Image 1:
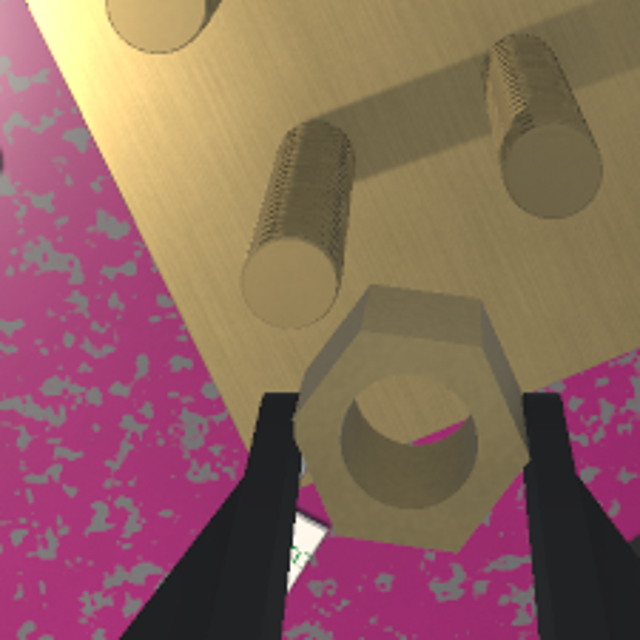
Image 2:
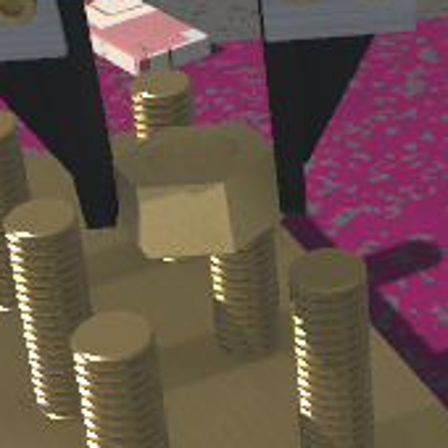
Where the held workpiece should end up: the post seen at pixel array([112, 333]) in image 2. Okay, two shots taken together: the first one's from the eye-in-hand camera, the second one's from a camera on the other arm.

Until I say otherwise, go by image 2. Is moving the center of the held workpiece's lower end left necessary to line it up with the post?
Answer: Yes
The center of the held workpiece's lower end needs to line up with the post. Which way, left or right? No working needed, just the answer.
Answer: Left
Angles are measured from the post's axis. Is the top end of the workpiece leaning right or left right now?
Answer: Left
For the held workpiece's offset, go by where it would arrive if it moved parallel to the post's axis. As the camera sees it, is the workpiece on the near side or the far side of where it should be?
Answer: the near side
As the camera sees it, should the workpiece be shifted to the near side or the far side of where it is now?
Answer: the far side
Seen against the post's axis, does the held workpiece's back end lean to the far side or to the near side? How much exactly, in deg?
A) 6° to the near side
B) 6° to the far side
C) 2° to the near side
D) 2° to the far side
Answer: B
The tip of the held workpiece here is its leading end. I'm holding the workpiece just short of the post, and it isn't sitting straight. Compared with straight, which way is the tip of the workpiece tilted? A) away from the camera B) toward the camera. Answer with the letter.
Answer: B
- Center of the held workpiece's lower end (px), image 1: (415,383)
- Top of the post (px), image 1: (289,284)
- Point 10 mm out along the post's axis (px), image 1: (279,332)
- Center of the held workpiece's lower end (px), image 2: (204,223)
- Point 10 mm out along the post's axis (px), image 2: (103,274)
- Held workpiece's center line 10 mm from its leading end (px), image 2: (192,155)
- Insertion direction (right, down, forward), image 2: [0.04, 0.87, 0.49]
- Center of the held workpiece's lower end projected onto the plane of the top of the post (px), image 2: (215,331)
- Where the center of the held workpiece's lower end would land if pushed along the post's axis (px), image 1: (413,291)
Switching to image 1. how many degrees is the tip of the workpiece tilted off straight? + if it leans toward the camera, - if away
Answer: -5°
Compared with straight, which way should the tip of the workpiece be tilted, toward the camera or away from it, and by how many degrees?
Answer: Toward the camera, 5°
